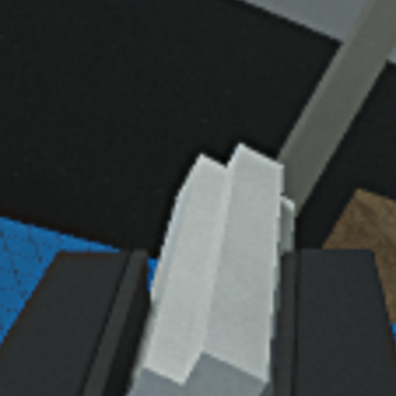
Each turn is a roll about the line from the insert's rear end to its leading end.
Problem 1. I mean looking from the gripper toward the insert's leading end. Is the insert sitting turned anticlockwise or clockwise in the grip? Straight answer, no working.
Clockwise

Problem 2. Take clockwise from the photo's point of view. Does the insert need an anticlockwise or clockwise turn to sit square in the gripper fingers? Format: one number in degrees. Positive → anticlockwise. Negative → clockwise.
29.0

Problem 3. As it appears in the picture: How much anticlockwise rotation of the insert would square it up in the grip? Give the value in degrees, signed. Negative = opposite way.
29.0
